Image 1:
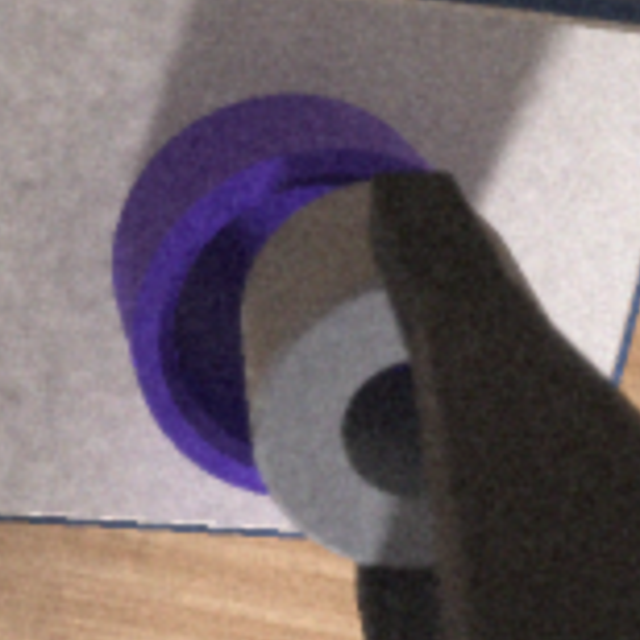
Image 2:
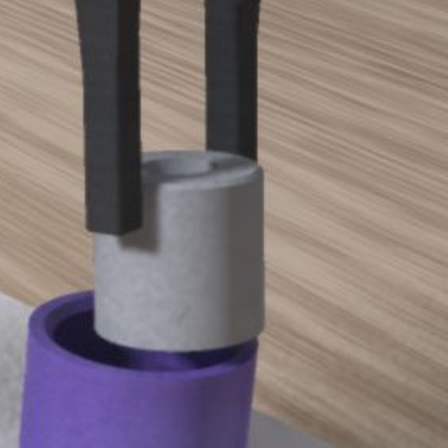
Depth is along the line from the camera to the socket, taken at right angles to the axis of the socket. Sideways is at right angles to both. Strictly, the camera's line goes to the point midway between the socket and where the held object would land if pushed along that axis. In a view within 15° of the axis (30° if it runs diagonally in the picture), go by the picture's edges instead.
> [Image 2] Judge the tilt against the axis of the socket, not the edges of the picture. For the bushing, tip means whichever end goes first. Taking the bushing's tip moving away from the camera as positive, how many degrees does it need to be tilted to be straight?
5°

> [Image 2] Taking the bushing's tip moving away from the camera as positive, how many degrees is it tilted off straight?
-5°

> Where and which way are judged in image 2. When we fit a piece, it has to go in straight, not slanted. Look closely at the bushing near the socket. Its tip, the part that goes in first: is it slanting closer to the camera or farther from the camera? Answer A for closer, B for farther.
A

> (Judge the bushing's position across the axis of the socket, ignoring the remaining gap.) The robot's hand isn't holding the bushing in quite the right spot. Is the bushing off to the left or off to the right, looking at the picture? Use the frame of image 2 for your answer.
It's off to the right.

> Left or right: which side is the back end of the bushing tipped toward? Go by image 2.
Left

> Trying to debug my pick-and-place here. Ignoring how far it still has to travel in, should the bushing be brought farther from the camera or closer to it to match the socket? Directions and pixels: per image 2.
Farther

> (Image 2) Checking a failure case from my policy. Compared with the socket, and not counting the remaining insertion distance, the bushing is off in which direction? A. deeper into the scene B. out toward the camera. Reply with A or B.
B

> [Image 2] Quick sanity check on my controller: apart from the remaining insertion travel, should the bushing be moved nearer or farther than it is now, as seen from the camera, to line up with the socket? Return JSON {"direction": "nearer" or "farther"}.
{"direction": "farther"}
